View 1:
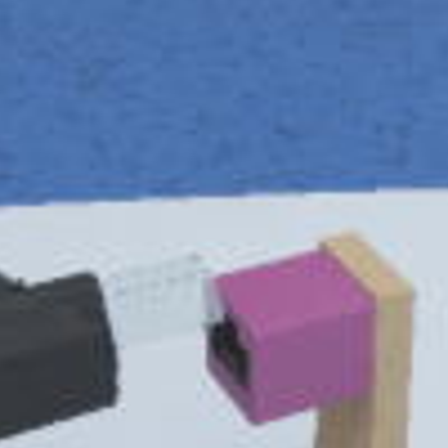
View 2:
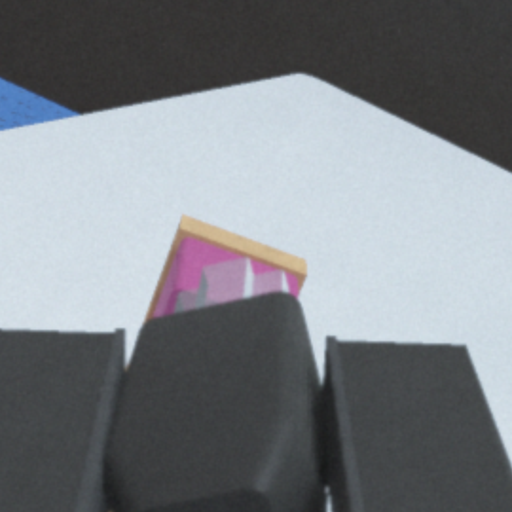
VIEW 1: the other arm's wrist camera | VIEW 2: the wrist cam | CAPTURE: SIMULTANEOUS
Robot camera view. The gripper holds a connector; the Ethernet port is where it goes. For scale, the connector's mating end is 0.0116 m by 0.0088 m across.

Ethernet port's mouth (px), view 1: [229, 352]
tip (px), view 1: [205, 298]
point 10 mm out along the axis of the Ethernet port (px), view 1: [158, 372]
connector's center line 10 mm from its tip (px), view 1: [131, 317]
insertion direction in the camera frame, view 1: [0.87, -0.29, 0.40]
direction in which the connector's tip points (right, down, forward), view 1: [0.88, -0.27, 0.39]
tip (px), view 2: [238, 307]
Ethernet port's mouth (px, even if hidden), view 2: [216, 366]
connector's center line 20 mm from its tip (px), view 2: [229, 386]
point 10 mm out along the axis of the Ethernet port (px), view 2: [213, 405]
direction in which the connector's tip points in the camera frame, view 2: [0.01, -0.46, 0.89]
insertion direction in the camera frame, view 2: [-0.02, -0.47, 0.88]
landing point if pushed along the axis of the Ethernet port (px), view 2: [239, 297]
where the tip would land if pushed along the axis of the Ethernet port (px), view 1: [226, 293]

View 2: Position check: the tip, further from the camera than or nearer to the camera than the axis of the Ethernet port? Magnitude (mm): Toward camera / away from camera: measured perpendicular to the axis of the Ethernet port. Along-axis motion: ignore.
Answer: 8.6 mm nearer

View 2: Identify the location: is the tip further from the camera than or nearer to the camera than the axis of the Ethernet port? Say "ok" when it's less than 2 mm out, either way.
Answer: nearer

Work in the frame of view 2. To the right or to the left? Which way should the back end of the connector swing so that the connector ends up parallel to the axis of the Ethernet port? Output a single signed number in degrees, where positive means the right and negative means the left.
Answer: +1

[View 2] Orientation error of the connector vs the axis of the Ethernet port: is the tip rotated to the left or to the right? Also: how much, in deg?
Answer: 1° right

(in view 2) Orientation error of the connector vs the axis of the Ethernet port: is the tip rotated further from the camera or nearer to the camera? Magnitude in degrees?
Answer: 1° further

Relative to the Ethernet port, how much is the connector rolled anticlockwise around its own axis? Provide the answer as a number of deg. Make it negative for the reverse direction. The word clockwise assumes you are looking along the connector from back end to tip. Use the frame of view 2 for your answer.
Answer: +35

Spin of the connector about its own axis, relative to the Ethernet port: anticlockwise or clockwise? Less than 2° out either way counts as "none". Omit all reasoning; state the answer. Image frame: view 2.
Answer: anticlockwise

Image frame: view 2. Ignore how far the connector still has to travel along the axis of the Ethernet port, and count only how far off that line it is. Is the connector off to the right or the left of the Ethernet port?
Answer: It's off to the right.

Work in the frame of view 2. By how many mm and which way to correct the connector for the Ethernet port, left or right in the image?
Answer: 1.9 mm left
